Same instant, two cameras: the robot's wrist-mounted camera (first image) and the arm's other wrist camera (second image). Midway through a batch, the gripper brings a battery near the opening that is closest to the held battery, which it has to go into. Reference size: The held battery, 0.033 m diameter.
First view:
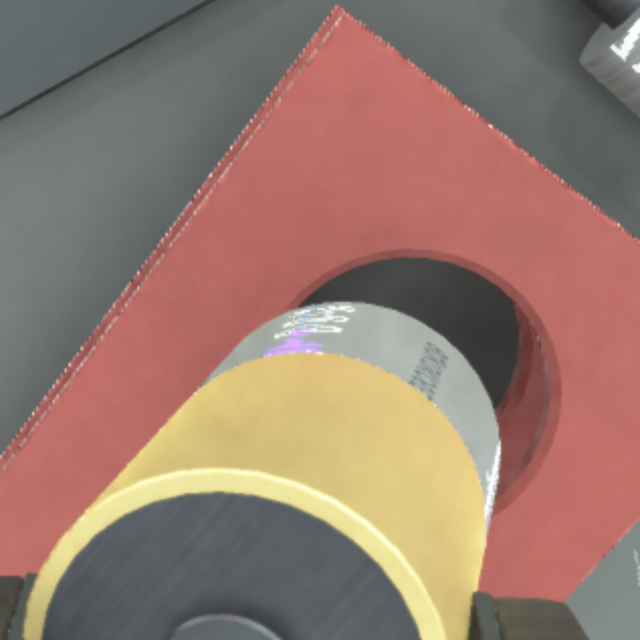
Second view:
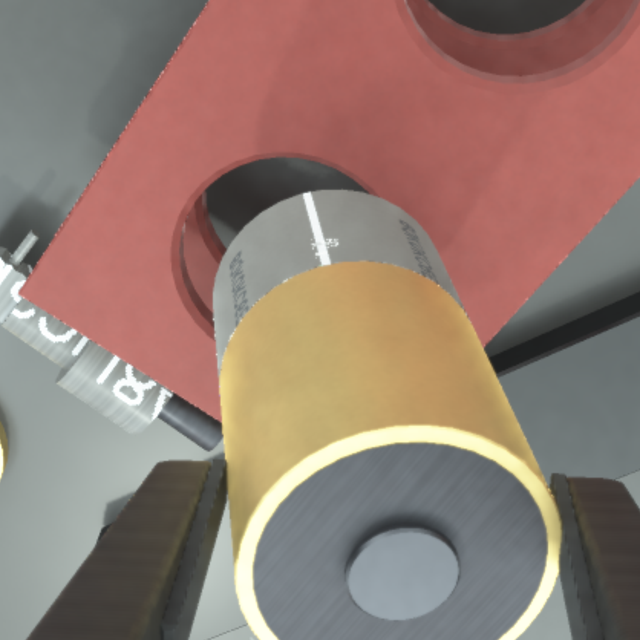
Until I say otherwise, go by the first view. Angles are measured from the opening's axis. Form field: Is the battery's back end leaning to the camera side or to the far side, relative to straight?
The back end leans 2° to the camera side.

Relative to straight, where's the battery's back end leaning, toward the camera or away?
It's leaning toward the camera.

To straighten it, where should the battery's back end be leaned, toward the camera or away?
It should be leaned away from the camera.

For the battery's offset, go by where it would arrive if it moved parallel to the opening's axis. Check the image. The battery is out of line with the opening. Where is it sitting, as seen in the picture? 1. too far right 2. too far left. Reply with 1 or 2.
2

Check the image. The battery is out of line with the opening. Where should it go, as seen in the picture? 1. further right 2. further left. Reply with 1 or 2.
1

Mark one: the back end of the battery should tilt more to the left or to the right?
right

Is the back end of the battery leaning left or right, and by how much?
Left, 10°
